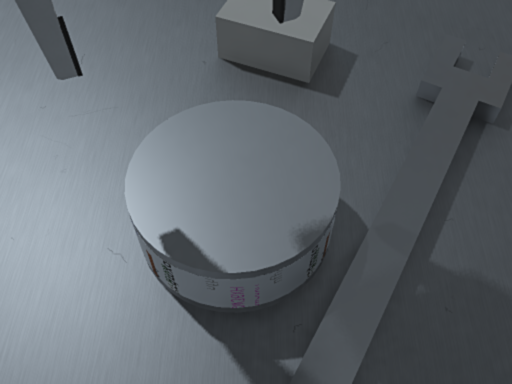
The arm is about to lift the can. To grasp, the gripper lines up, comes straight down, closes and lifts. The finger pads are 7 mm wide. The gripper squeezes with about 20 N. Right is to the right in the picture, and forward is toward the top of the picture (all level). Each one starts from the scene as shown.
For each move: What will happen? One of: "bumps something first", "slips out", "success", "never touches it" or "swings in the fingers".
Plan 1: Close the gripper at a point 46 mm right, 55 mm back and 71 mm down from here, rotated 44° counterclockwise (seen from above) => bumps something first
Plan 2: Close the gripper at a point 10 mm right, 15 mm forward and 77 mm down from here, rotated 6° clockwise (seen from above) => bumps something first
